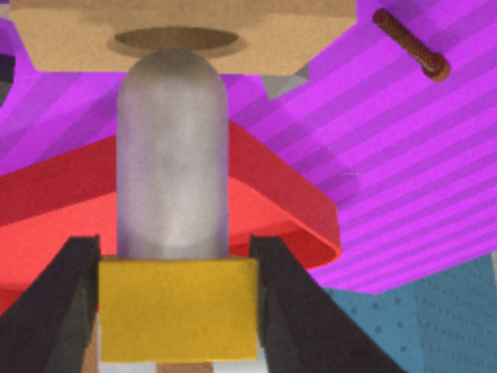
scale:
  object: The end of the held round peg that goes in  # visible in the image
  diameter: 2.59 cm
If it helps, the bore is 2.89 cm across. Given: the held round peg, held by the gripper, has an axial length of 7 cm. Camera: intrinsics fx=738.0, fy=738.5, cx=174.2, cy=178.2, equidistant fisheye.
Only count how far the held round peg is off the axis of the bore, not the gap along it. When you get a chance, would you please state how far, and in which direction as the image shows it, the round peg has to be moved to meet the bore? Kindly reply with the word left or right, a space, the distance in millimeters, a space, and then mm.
right 1.0 mm
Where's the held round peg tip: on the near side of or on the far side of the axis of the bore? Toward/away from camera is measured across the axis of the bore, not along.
Far side
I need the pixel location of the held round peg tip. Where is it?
[172, 50]
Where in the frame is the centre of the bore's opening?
[176, 45]
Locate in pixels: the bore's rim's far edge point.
[176, 59]
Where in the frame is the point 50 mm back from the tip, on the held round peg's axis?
[172, 263]
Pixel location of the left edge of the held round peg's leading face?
[161, 50]
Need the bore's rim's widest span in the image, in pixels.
125 px
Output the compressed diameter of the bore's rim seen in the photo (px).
30 px
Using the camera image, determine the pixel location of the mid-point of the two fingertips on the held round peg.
[174, 260]
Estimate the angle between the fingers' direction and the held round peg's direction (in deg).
69.3°
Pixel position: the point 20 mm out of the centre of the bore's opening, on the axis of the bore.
[176, 131]
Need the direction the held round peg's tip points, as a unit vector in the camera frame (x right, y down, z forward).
[0.00, -1.00, 0.06]
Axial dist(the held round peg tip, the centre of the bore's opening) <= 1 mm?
Yes
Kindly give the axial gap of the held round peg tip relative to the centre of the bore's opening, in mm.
0.2 mm
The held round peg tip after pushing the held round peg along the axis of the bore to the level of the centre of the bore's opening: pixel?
[172, 50]
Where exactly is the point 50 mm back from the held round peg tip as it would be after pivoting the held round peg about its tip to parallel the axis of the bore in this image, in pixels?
[172, 263]
